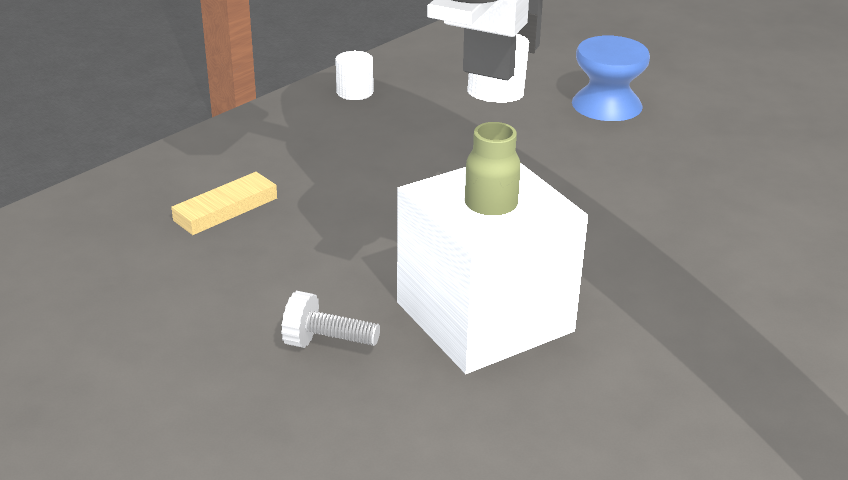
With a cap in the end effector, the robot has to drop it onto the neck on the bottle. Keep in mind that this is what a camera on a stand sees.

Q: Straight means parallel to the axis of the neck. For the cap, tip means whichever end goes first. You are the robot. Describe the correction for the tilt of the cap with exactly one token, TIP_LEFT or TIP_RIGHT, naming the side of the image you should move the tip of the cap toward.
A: TIP_RIGHT
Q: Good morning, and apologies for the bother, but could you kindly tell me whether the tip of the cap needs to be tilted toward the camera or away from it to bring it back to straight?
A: Away
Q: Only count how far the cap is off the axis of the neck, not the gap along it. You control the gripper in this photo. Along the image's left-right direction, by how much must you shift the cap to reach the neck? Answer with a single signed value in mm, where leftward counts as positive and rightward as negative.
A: -1 mm
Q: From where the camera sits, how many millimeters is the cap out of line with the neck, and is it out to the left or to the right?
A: 1 mm, to the left
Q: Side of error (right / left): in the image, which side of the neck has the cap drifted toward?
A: Left
